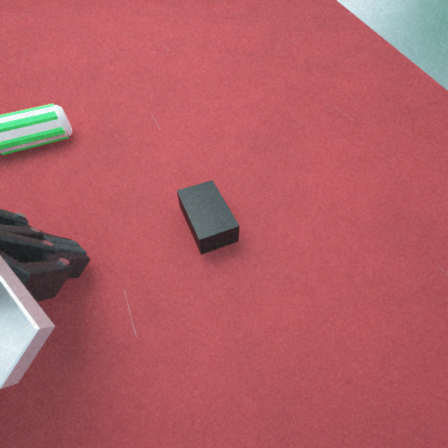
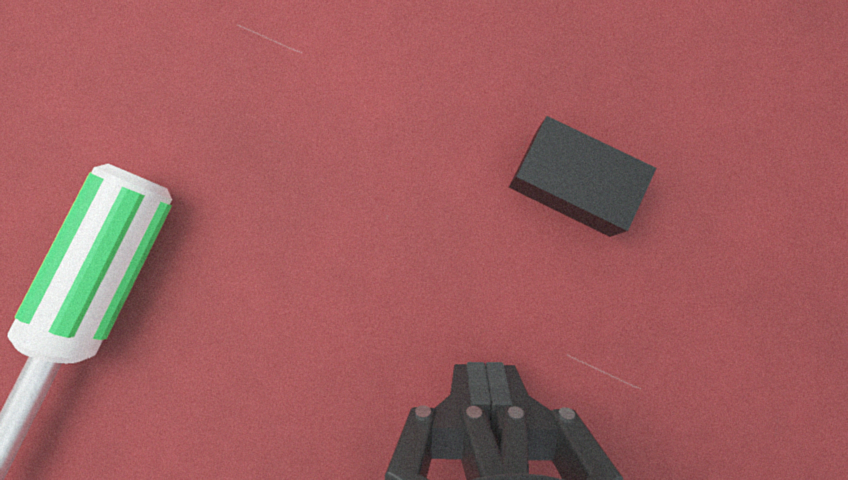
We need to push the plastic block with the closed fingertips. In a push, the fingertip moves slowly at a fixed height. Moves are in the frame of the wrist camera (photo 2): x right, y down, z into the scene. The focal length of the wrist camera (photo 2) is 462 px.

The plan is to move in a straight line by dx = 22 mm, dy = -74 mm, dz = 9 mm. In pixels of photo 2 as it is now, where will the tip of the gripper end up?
(540, 172)

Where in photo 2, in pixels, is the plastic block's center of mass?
(579, 178)

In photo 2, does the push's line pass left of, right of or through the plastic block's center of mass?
Left of it

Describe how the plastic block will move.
It slides, and turns clockwise by about 30° (seen from above).

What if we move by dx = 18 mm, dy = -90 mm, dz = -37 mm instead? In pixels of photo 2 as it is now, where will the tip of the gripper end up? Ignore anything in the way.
(567, 87)

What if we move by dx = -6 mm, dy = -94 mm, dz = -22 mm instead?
(473, 93)

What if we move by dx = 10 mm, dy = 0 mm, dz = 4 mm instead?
(511, 375)

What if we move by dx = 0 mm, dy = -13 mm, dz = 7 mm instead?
(481, 337)
